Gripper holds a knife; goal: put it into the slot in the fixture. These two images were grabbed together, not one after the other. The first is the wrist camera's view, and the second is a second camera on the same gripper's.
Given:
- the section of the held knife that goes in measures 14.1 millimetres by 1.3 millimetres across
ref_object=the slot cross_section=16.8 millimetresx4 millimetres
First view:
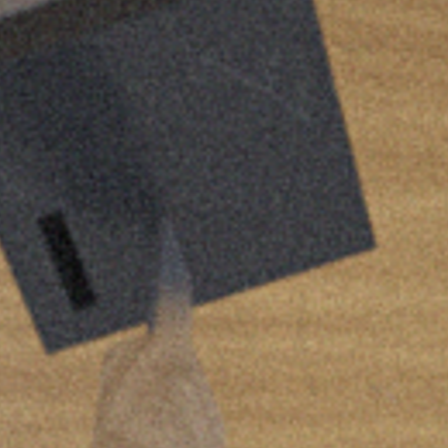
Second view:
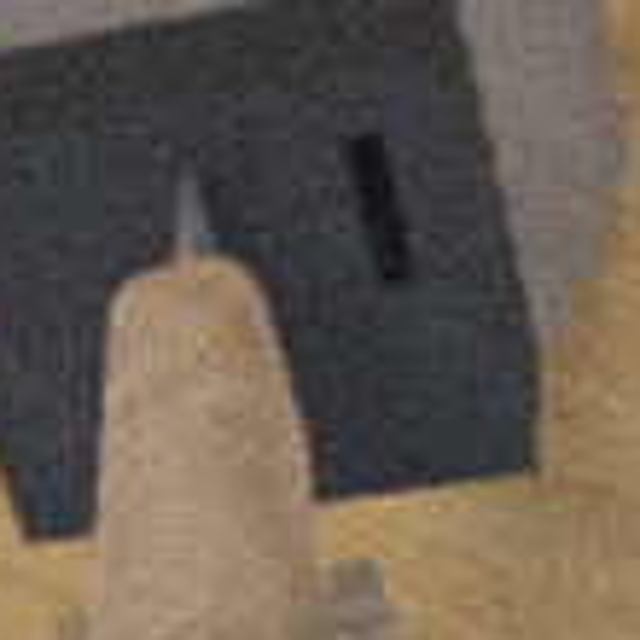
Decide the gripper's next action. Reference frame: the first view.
Tilt the knife's rear end 9 degrees right and 8 degrees to the near side, pivoting on its tip. Shift the knife 16.6 mm left. Then push it straight in.
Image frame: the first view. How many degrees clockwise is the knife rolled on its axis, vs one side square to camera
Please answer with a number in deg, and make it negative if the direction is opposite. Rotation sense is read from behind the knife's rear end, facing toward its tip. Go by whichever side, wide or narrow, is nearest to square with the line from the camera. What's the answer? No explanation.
-21
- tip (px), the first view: [176, 246]
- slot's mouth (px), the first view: [67, 262]
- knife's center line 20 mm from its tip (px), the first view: [170, 327]
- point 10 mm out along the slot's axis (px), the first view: [70, 293]
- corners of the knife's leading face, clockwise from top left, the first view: [162, 217], [166, 216], [189, 274], [185, 275]
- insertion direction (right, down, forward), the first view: [-0.09, -0.52, 0.85]
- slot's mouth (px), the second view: [380, 212]
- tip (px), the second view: [204, 223]
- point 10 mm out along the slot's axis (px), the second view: [372, 266]
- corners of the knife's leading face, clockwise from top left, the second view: [185, 171], [192, 169], [223, 273], [217, 275]
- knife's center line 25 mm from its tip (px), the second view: [208, 332]
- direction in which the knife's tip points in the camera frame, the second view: [-0.04, -0.37, 0.93]
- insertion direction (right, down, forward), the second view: [0.11, -0.49, 0.86]
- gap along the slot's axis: 1.0 mm
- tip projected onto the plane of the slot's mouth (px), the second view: [206, 217]
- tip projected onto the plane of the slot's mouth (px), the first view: [175, 243]
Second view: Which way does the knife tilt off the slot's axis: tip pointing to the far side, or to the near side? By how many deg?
9 degrees to the far side
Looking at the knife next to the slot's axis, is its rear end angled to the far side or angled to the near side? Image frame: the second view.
near side
